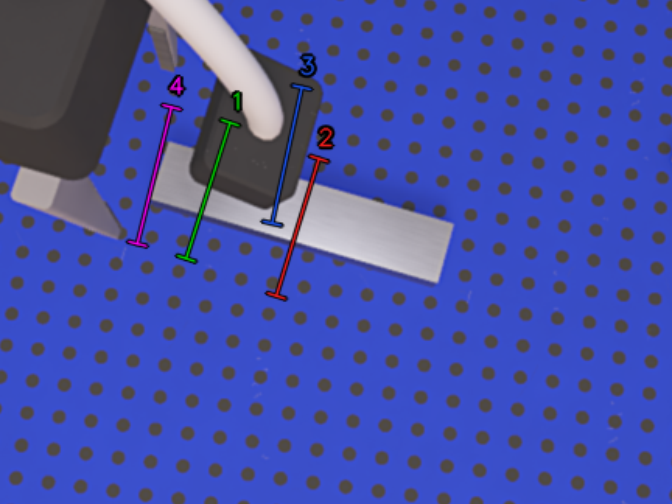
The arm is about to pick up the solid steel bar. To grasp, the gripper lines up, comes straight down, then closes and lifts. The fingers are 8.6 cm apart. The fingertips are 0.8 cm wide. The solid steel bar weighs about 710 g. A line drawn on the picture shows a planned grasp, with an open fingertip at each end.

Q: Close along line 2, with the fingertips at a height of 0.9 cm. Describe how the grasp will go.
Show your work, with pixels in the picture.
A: Open fingertips: [276, 295] and [318, 158]
Way in: clear.
The fingers overlap it by 0.6 cm from their tips.
Width at the pads: 3.5 cm
Once gripped, the pads press on it head-on.
Weight: about 710 g
Center of mass: [301, 215], 0.1 cm horizontally from the middle of where it's gripped
The pads can hold that.
Answer: It's held firmly, and lifts cleanly.
